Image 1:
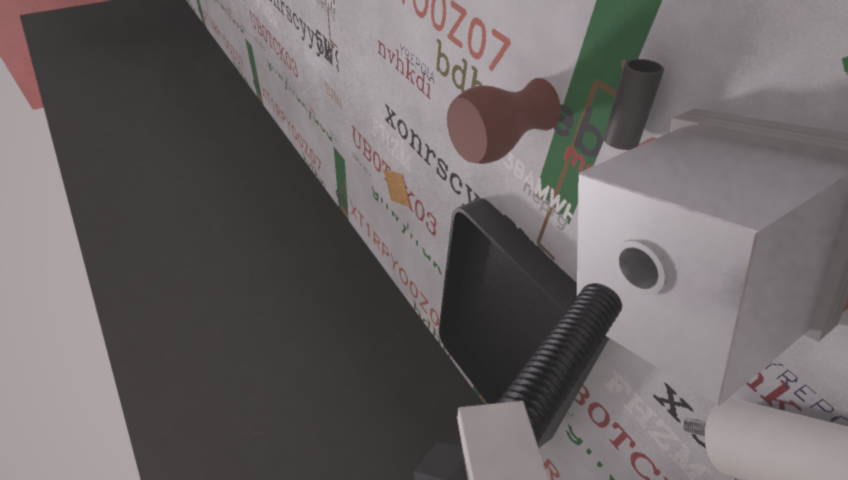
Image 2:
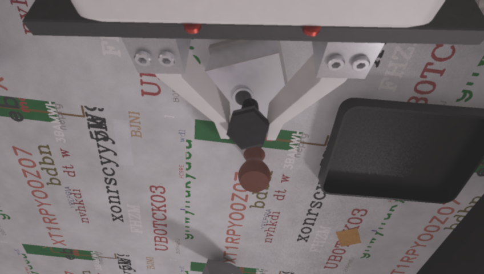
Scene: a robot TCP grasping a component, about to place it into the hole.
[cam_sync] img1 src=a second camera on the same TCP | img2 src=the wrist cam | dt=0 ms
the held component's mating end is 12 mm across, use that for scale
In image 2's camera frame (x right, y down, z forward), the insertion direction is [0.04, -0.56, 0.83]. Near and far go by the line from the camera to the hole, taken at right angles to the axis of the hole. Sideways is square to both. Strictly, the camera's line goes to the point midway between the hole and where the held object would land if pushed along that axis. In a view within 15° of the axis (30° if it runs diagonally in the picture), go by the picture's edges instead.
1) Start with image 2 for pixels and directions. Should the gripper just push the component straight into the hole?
Not yet. Tilt the component's rear end 18° to the far side, pivoting on its tip. Move the component 5.5 mm left. Then push it straight in.
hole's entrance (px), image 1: [637, 268]
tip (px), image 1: [601, 299]
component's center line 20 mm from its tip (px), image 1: [569, 346]
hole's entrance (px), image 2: [243, 98]
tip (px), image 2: [250, 106]
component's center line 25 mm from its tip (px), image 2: [249, 112]
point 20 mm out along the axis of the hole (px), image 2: [242, 110]
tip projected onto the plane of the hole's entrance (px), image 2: [250, 98]
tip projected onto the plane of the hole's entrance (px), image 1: [631, 281]
